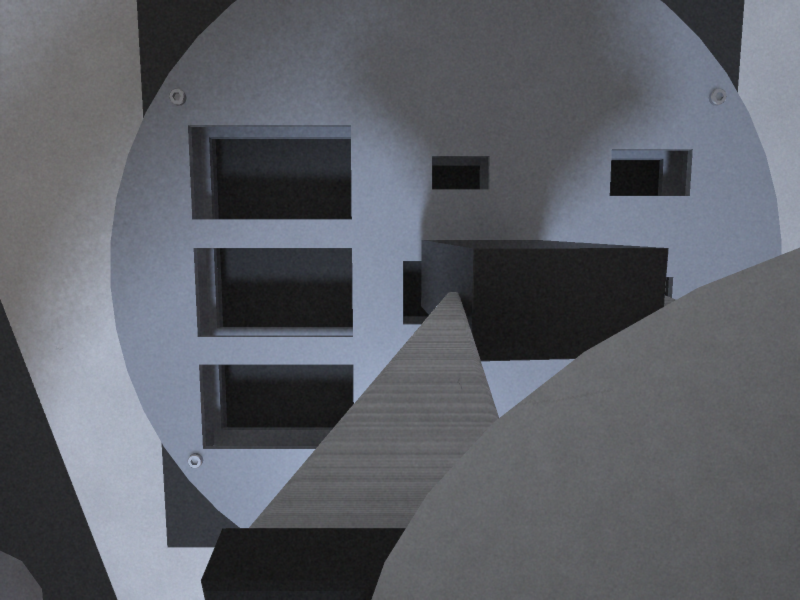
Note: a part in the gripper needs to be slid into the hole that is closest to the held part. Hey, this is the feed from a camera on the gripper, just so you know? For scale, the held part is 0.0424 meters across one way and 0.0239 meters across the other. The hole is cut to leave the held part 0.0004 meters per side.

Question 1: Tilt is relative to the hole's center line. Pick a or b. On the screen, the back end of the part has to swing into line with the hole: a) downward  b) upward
b
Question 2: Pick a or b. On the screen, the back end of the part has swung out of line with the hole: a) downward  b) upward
a
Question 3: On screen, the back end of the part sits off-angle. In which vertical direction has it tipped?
Down
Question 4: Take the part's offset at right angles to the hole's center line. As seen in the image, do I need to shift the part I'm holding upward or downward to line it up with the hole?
downward
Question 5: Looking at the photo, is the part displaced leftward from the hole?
No
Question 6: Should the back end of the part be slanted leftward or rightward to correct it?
It should be slanted leftward.
